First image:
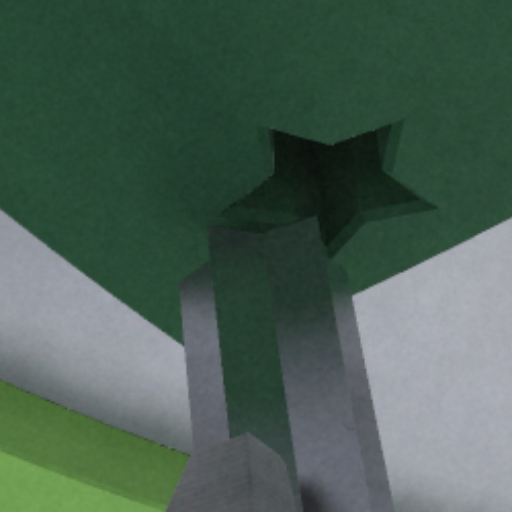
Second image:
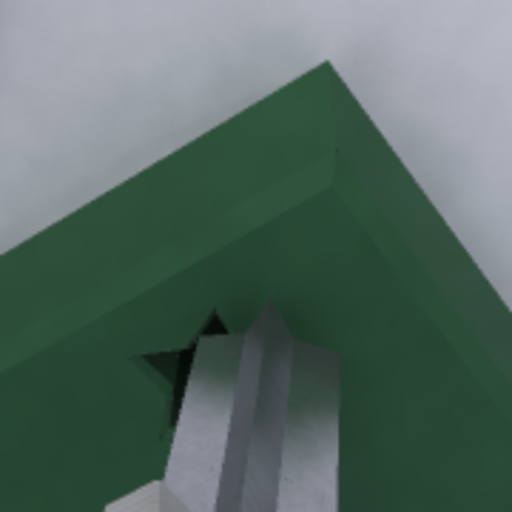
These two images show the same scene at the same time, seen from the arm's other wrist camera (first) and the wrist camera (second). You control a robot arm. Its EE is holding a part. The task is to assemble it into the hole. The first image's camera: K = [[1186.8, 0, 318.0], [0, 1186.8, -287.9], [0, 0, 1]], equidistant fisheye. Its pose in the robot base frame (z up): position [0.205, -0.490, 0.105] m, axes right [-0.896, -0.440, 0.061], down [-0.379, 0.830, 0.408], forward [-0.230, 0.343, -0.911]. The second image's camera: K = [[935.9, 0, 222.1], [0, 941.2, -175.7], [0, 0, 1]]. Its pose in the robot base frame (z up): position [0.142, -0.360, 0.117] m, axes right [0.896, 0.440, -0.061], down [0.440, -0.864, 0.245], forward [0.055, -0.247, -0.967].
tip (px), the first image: x=261, y=252
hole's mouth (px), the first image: x=328, y=189
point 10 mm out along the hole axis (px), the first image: x=338, y=290
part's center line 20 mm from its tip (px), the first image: x=295, y=483
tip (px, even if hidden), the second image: x=269, y=360
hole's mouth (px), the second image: x=214, y=385
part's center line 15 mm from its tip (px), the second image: x=251, y=492
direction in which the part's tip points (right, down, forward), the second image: [0.14, -0.13, 0.98]
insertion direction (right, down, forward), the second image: [0.06, -0.25, 0.97]
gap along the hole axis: 2 mm
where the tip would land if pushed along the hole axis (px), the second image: x=269, y=344
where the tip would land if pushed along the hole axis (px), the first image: x=260, y=234
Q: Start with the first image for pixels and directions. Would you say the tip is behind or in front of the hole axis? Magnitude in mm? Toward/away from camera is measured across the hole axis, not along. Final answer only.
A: behind, 5 mm
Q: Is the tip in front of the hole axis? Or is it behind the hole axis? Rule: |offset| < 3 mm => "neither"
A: behind
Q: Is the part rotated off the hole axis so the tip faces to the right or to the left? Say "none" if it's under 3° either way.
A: left
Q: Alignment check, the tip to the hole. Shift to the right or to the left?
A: right
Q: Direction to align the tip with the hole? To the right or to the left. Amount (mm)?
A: right, 5 mm
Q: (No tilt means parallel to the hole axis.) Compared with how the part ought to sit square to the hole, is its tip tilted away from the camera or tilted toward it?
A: Toward it
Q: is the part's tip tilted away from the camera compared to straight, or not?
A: no
